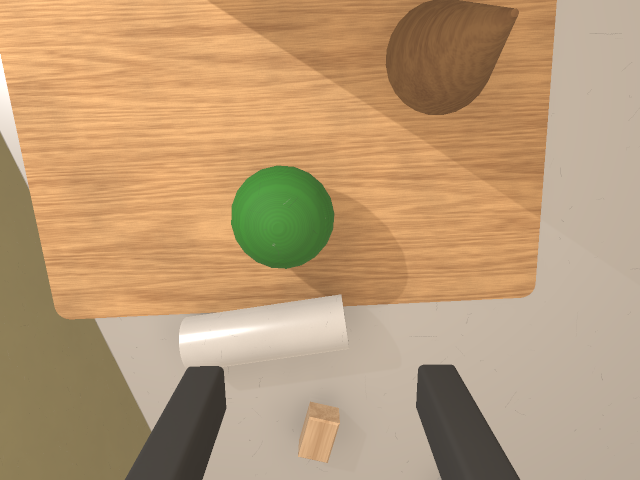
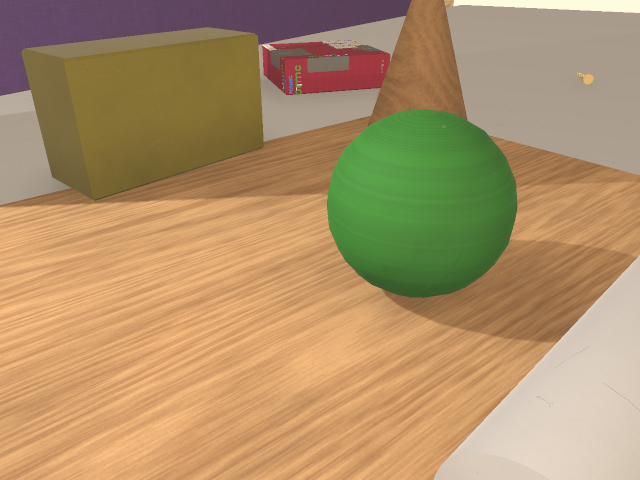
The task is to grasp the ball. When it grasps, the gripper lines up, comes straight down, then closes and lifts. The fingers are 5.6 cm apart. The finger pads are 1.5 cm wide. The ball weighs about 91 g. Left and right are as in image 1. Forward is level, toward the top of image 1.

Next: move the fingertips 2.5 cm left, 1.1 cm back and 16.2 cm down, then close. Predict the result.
It slips out as the fingers close.

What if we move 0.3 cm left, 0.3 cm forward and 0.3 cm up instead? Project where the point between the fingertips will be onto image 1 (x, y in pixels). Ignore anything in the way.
(311, 383)

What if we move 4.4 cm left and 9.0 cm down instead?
(231, 282)

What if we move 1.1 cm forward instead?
(321, 353)

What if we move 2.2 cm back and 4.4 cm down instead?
(320, 372)
